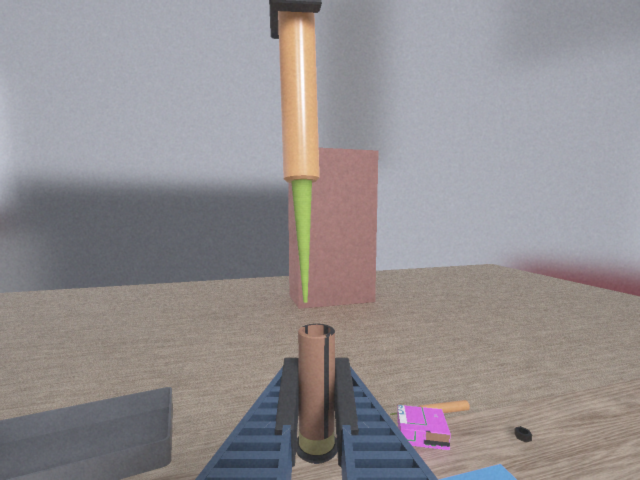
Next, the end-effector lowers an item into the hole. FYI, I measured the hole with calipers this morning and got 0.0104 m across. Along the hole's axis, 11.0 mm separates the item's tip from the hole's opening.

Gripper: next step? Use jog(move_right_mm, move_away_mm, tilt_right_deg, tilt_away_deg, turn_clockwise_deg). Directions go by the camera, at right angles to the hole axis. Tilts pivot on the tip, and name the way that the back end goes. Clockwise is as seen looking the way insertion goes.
jog(4.0, 1.4, 2, -5, 0)
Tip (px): (305, 302)
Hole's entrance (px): (316, 329)
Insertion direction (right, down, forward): [0.00, 0.99, 0.11]
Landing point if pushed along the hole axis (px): (305, 331)
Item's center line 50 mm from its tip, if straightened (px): (304, 160)
